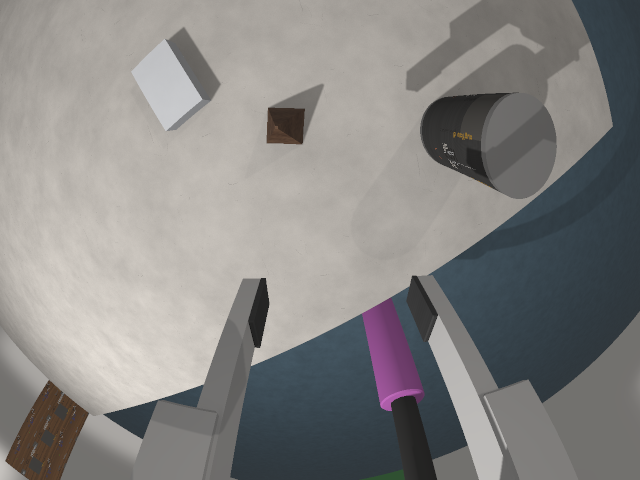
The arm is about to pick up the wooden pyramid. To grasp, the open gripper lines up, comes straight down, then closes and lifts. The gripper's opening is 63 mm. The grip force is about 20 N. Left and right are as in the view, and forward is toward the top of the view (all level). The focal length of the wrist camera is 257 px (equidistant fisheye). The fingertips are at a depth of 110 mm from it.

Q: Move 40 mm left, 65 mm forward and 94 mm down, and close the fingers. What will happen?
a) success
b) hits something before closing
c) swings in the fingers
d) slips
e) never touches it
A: e

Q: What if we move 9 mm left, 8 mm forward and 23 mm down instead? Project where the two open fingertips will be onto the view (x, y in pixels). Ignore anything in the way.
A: [255, 249] and [380, 248]

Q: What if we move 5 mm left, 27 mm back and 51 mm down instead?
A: [276, 275] and [371, 274]
